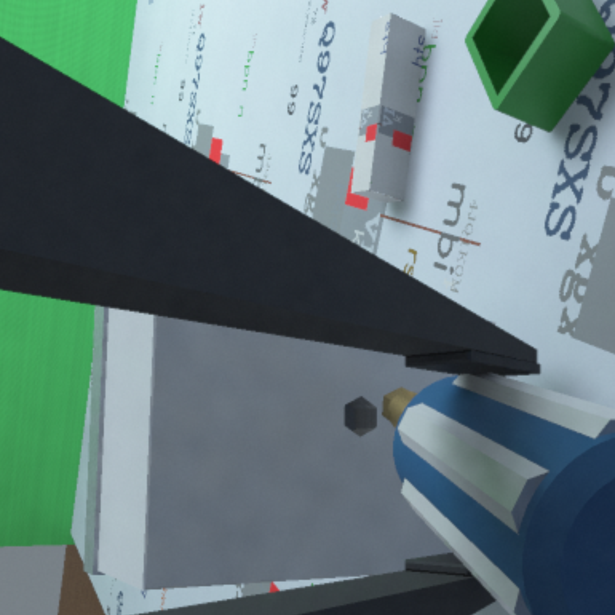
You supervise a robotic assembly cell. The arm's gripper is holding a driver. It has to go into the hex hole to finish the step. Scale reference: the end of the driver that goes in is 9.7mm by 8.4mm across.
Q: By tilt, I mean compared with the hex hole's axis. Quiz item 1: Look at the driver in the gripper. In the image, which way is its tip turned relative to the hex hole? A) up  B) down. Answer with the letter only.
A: A
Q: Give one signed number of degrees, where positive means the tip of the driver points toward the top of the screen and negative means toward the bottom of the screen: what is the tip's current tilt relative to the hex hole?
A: 9
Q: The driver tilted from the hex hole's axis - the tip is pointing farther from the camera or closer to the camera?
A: farther
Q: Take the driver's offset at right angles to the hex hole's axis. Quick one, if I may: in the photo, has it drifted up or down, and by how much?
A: Up, 1.6 mm
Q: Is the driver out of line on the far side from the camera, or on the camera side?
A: On the far side from the camera, 4.7 mm.
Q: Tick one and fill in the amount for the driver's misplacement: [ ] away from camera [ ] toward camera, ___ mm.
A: Away from camera, 4.7 mm
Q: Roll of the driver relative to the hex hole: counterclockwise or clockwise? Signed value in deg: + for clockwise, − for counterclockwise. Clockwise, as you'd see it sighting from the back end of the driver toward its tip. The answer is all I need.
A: -2
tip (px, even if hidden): [399, 406]
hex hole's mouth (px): [360, 416]
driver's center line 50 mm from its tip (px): [455, 441]
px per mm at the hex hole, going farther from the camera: 3.6
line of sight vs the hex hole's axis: 28 deg
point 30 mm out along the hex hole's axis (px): [425, 410]
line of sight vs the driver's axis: 14 deg
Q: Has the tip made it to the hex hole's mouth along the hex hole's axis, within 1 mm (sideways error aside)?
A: no
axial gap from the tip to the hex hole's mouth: 11.3 mm
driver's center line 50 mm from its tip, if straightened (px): [529, 392]
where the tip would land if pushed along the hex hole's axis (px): [376, 408]
